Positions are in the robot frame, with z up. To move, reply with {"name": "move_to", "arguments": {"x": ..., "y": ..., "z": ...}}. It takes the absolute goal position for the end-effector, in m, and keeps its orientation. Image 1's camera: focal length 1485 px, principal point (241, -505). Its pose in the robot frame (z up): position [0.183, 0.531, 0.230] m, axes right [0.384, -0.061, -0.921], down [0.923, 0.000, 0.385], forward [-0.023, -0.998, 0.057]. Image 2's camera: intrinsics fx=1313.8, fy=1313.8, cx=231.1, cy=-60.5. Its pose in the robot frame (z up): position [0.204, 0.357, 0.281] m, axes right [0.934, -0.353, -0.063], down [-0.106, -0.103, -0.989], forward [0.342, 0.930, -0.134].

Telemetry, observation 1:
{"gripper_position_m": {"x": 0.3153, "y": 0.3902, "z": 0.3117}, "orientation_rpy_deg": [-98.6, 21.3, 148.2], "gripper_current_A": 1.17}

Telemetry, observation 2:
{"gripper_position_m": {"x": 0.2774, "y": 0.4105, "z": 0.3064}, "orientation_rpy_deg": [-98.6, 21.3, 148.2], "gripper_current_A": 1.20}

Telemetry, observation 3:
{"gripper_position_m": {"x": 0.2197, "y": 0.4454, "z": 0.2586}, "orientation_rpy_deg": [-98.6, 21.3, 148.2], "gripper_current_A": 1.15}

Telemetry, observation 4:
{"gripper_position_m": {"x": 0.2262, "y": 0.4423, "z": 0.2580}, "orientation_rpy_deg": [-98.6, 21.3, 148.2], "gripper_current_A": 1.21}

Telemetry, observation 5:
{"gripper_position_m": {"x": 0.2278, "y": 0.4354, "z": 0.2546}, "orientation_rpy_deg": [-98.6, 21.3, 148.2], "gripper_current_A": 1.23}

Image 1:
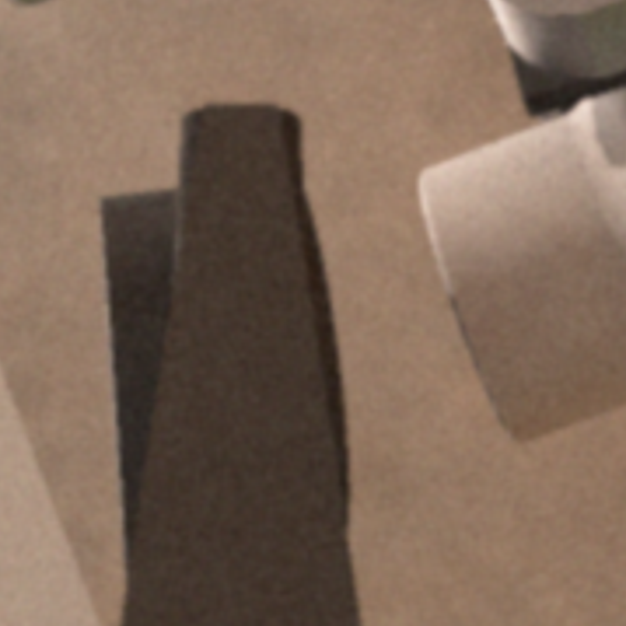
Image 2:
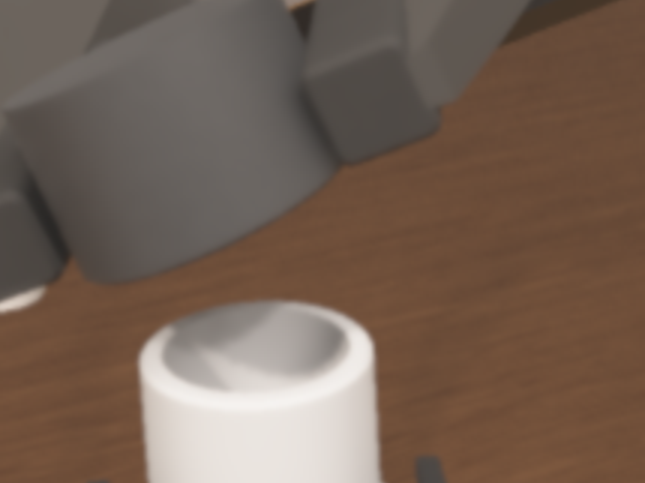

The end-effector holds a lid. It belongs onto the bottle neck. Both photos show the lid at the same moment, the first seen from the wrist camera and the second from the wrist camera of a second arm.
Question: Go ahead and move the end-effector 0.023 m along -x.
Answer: {"name": "move_to", "arguments": {"x": 0.2048, "y": 0.4354, "z": 0.2546}}
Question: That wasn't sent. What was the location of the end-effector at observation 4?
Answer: {"x": 0.2262, "y": 0.4423, "z": 0.2580}
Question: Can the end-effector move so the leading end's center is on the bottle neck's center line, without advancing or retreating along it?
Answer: {"name": "move_to", "arguments": {"x": 0.2292, "y": 0.4338, "z": 0.2546}}
